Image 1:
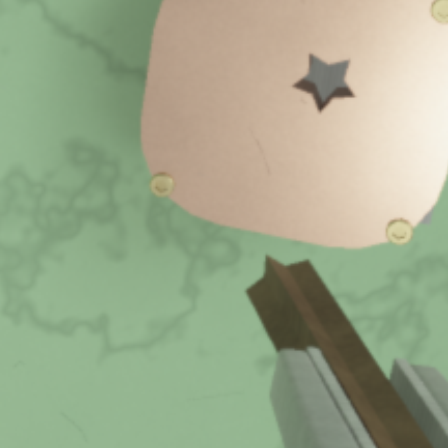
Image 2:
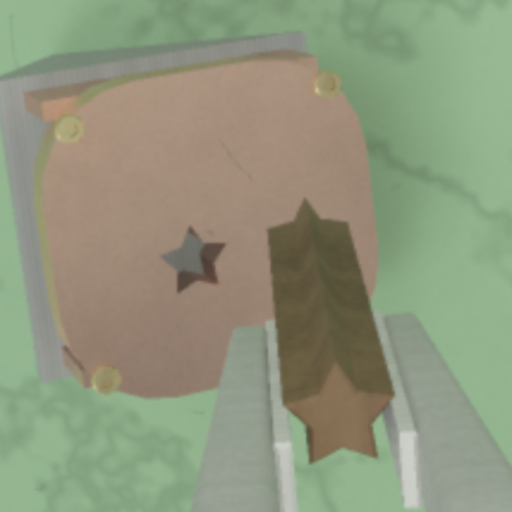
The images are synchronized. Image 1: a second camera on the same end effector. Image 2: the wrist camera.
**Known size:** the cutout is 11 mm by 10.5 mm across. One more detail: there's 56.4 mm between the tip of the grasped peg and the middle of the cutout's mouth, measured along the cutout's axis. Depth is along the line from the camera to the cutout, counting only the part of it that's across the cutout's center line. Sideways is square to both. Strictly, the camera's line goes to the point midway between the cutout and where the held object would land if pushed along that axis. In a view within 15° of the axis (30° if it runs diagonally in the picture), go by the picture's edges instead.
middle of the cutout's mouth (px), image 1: (325, 82)
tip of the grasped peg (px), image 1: (281, 283)
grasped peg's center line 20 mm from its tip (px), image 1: (317, 345)
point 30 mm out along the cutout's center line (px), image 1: (310, 129)
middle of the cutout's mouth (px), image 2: (194, 260)
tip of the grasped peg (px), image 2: (308, 237)
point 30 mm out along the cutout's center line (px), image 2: (257, 304)
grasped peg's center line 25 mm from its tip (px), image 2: (319, 301)
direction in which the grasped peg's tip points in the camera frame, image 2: [0.01, -0.21, 0.98]
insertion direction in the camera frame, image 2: [-0.29, -0.13, 0.95]
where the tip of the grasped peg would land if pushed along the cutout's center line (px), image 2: (178, 168)
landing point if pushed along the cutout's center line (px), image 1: (314, 164)

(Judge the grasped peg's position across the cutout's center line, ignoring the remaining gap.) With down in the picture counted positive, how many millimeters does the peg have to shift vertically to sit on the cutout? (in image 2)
11 mm

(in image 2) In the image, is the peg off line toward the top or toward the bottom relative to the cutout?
Toward the top

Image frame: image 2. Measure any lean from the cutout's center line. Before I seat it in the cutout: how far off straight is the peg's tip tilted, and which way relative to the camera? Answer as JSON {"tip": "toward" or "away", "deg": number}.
{"tip": "away", "deg": 12.7}

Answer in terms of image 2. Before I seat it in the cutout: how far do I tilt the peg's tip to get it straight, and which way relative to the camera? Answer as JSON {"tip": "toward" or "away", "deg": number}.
{"tip": "toward", "deg": 12.7}

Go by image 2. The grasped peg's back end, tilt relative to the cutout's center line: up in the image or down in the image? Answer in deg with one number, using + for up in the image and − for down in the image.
-13.3

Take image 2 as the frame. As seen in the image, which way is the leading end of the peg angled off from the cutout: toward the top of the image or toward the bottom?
top

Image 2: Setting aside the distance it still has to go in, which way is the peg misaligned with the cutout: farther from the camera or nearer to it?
Nearer

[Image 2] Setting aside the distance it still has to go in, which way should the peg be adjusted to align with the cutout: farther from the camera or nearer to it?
Farther

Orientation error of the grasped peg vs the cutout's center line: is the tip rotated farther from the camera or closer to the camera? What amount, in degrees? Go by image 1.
3.9° farther

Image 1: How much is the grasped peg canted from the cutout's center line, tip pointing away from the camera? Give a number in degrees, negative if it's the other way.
3.9
